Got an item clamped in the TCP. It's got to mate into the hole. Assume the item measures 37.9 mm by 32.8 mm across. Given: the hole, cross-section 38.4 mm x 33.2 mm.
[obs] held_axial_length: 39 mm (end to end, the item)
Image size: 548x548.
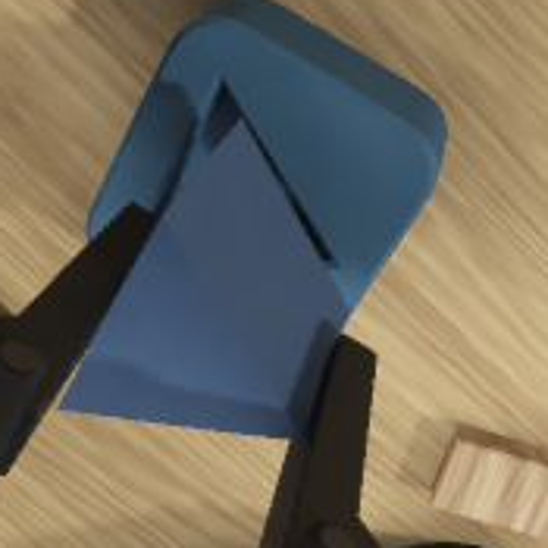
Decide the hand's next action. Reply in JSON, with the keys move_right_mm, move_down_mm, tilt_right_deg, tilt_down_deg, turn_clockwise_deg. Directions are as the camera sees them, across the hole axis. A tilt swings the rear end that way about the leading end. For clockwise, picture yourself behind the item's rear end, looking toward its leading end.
{"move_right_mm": -5.5, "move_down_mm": -2.7, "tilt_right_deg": 0, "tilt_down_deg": 0, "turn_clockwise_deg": -3}
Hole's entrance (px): [225, 202]
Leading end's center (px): [241, 241]
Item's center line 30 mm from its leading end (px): [189, 329]
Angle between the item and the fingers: 2°
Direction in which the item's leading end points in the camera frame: [0.03, -0.48, 0.88]
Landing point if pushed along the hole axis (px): [257, 215]
